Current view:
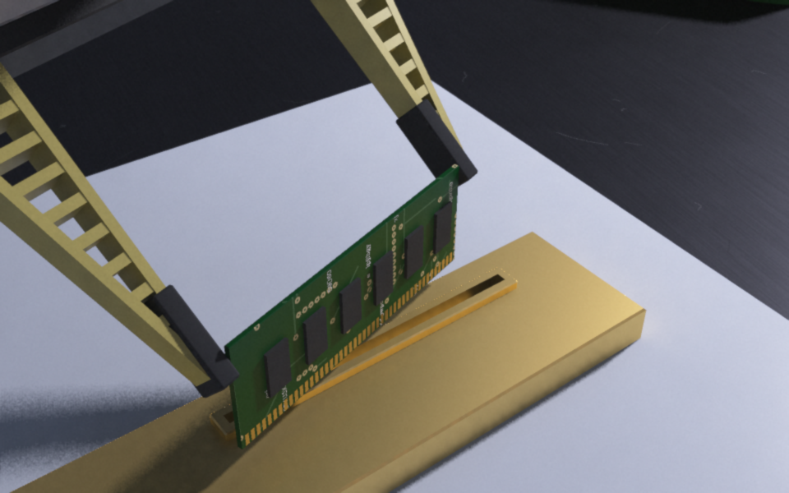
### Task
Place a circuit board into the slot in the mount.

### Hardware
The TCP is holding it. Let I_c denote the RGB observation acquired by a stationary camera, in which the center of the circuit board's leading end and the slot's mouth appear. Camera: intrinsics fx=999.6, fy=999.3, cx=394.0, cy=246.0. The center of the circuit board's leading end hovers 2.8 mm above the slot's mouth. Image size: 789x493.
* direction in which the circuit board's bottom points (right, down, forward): [0.00, 0.79, 0.61]
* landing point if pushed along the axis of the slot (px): (357, 351)
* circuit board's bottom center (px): (357, 343)
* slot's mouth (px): (375, 342)
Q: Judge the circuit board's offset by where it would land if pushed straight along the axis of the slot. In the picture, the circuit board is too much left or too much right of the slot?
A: Too much left
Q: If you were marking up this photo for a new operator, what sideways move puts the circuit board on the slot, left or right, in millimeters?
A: Right, 4.8 mm
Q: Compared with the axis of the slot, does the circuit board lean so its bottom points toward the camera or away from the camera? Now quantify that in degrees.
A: 0.1° toward
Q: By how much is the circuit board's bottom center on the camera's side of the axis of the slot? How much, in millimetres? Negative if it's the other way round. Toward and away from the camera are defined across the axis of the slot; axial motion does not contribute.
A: 3.4
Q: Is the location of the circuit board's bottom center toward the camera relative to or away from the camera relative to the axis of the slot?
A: toward
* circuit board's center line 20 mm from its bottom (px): (356, 286)
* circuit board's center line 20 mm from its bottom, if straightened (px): (356, 287)
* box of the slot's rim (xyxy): [225, 274, 503, 421]
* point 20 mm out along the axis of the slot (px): (374, 286)
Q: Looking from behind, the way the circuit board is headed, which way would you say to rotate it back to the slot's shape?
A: Clockwise.
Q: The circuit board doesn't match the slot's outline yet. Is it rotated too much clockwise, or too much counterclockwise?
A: It's rotated too much counterclockwise.
